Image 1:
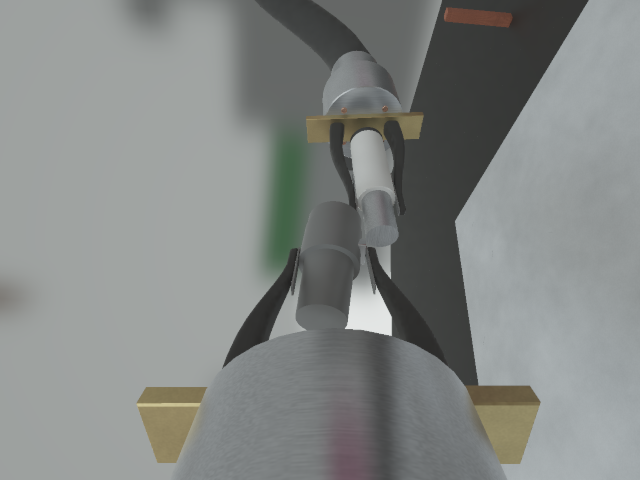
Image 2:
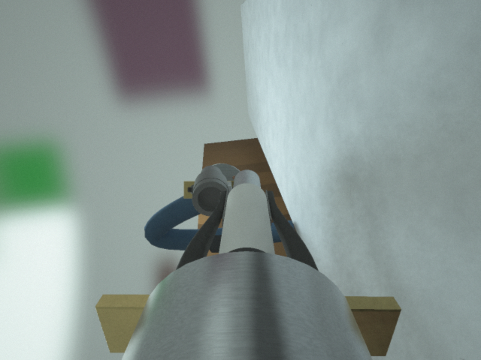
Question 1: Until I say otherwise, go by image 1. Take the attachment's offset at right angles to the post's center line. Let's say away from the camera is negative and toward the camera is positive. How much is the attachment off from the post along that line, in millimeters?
+20.4 mm

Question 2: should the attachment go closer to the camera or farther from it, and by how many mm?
farther from the camera, 20.4 mm

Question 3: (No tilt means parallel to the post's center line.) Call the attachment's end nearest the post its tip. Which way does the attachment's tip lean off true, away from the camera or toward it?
Away

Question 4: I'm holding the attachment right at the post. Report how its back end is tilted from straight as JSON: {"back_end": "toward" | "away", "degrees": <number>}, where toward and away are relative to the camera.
{"back_end": "toward", "degrees": 6.2}

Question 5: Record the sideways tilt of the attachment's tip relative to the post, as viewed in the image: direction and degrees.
Right, 6.6°

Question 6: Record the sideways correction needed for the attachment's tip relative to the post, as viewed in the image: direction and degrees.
Left, 6.6°

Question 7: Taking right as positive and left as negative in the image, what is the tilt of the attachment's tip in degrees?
6.6°

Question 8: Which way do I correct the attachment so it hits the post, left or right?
right
